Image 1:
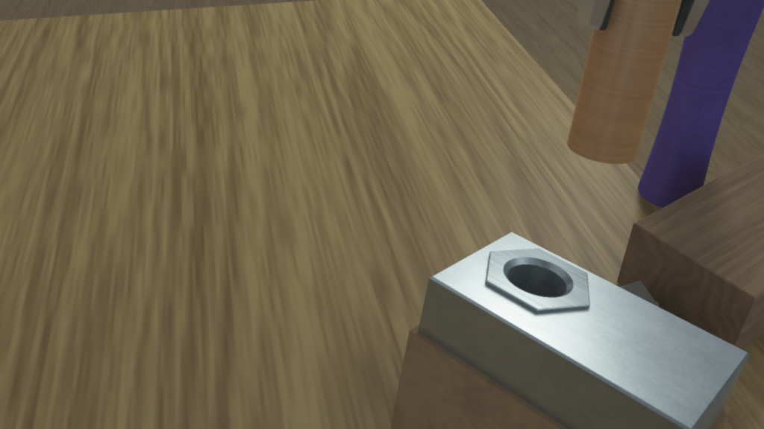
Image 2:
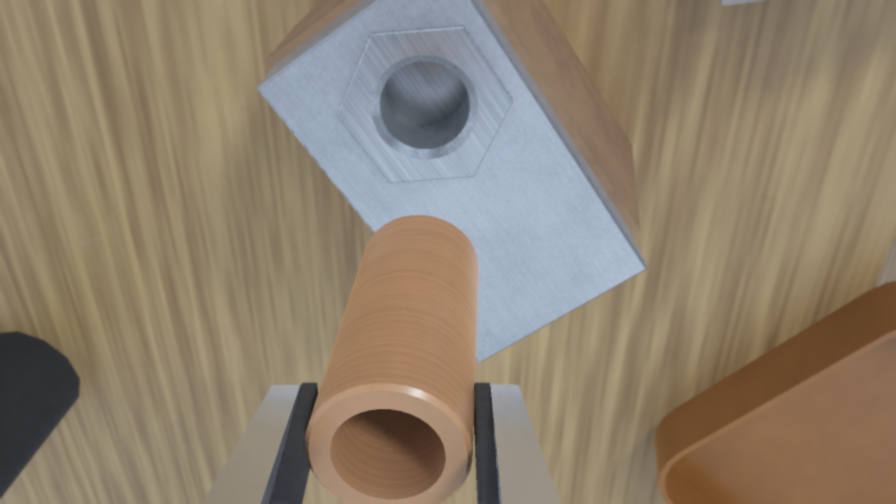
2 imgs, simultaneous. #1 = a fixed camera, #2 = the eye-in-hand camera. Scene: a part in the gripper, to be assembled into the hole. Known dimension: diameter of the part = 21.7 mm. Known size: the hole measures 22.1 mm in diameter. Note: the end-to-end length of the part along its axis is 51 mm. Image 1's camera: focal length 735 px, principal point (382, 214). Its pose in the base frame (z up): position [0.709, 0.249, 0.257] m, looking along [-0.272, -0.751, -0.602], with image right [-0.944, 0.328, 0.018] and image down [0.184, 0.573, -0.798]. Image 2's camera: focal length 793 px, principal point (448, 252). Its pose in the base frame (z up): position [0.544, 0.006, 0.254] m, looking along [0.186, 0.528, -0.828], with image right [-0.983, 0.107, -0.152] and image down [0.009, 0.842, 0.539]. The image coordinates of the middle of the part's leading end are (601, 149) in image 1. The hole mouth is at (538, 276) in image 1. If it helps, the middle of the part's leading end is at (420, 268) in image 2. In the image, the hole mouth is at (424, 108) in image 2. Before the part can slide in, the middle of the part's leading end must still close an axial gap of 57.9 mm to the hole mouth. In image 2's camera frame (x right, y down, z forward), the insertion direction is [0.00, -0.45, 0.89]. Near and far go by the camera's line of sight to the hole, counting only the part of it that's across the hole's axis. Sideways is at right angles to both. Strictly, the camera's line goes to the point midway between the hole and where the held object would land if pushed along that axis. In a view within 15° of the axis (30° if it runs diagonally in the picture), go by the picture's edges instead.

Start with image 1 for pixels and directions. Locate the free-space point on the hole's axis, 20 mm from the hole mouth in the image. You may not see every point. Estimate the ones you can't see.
(551, 230)
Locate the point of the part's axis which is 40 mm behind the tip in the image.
(634, 23)
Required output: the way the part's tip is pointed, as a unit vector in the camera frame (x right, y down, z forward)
[-0.09, 0.87, 0.49]
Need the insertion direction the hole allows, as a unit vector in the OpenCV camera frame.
[-0.14, 0.87, 0.48]
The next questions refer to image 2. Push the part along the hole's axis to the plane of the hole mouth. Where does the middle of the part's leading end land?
(427, 158)
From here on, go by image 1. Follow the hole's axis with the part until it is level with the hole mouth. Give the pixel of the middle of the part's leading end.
(554, 297)
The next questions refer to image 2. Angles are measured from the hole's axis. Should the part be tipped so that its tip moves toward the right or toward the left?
Its tip should move toward the left.
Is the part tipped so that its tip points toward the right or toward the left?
Its tip points toward the right.
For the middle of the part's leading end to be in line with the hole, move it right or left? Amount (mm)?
Left, 2 mm
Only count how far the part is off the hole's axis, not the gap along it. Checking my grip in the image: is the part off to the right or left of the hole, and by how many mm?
Right, 2 mm
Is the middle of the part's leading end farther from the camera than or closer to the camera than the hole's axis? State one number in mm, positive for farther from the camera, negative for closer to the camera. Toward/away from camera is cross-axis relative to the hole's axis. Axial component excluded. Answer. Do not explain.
13
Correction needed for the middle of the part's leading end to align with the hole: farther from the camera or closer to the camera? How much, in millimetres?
Closer, 13 mm
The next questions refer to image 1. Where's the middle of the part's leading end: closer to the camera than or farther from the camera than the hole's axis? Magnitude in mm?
Closer, 10 mm
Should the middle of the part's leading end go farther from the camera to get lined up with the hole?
Yes
